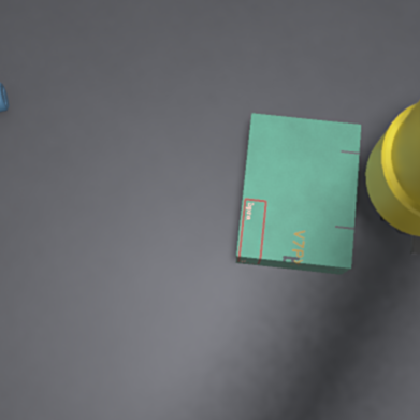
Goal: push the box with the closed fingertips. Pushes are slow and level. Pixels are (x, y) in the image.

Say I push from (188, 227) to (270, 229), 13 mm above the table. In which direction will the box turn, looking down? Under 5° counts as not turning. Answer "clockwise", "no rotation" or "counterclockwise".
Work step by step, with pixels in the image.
In the image, it goes mostly right.
The center of mass is at (297, 195).
The push's line passes below the center of mass.
Pushing right, below the center of mass, turns it counterclockwise.
Answer: counterclockwise
